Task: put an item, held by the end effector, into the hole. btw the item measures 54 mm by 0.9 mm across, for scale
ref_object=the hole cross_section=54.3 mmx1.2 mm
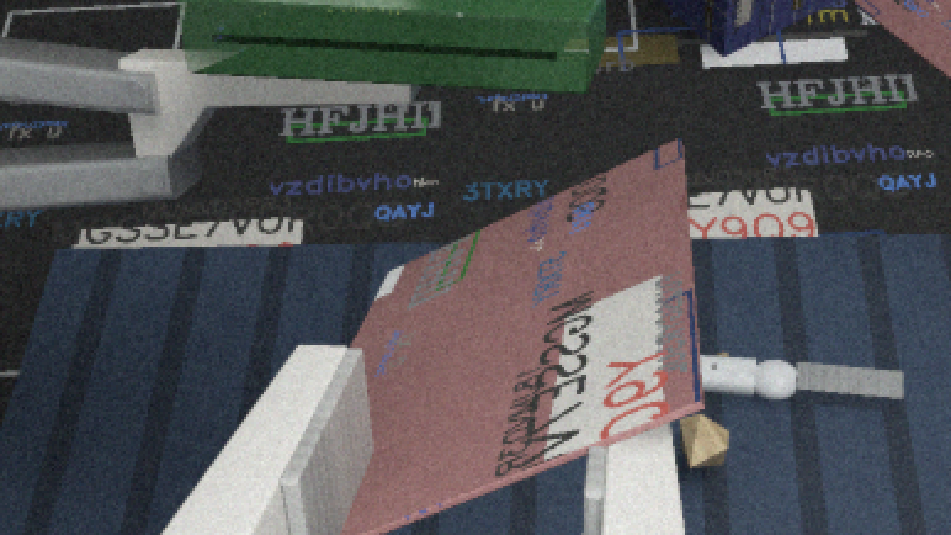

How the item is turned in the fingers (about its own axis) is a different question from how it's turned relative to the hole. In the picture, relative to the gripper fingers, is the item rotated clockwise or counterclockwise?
It's rotated counterclockwise.
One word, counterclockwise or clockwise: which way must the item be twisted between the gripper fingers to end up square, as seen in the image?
clockwise
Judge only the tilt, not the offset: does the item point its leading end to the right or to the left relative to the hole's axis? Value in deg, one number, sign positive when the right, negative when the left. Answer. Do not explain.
-2
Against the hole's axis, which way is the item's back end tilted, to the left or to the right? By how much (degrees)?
right, 2°
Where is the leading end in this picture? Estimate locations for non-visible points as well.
(530, 209)
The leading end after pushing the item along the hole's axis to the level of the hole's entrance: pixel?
(533, 203)
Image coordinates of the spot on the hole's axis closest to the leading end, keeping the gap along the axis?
(378, 50)
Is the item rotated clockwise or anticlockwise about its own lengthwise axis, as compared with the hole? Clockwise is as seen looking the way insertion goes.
anticlockwise
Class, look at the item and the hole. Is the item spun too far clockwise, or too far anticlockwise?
anticlockwise
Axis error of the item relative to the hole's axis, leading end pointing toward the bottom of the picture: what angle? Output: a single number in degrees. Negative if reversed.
-4
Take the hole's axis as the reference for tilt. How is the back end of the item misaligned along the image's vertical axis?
Tilted down
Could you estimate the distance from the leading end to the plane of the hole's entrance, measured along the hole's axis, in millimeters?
4 mm
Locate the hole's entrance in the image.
(383, 47)
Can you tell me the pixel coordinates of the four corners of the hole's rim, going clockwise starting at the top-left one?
(218, 34), (550, 51), (549, 59), (219, 42)
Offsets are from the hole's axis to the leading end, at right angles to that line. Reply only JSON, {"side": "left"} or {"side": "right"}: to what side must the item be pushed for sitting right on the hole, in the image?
{"side": "left"}
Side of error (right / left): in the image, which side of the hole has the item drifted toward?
Right
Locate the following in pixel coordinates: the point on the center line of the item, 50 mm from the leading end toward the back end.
(494, 343)
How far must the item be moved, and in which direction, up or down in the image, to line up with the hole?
24 mm up
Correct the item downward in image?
No
